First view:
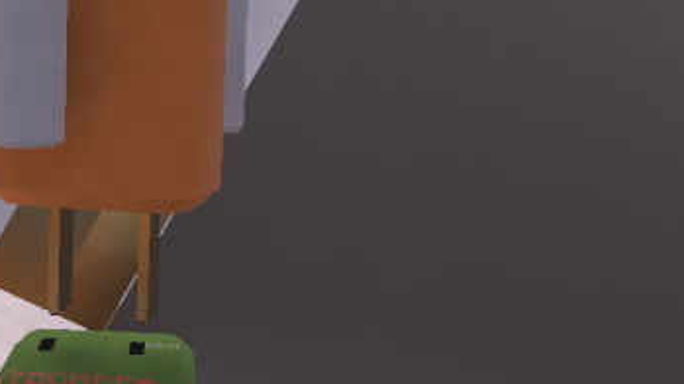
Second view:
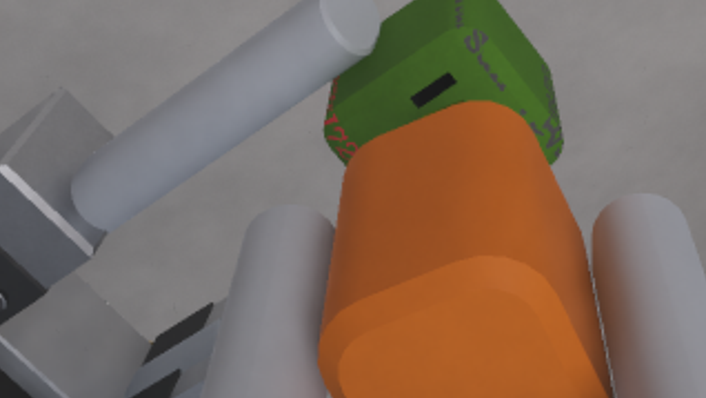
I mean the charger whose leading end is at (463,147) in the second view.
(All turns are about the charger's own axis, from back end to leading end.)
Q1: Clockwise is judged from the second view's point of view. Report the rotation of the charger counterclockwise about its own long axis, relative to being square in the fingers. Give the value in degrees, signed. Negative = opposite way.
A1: 23
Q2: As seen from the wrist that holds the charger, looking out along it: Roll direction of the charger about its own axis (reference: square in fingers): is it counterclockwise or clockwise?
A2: Counterclockwise
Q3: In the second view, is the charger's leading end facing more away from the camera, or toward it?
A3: Away
